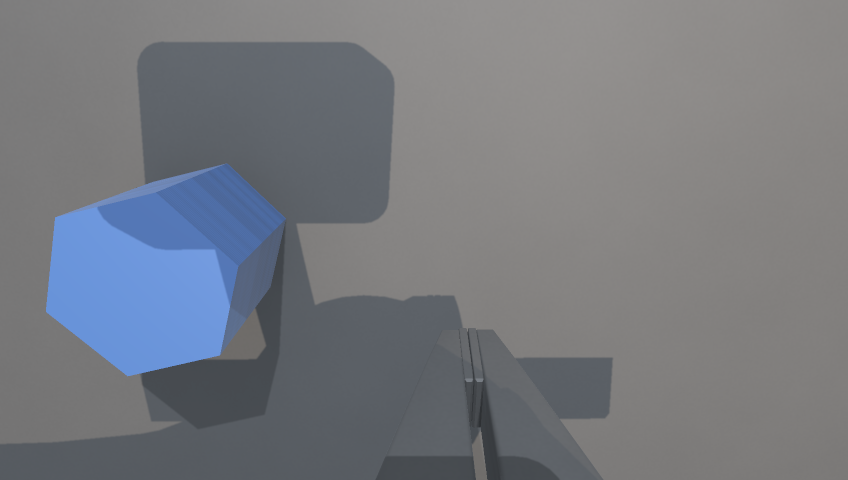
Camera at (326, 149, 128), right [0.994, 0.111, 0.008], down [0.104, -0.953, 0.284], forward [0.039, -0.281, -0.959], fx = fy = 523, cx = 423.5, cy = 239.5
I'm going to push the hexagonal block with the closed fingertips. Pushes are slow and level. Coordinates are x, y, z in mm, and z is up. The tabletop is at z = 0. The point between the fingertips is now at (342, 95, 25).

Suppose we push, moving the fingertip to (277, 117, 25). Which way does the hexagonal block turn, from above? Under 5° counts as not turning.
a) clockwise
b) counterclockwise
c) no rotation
b

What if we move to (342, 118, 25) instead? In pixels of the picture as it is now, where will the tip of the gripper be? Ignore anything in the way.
(481, 250)

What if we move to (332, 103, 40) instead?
(423, 343)
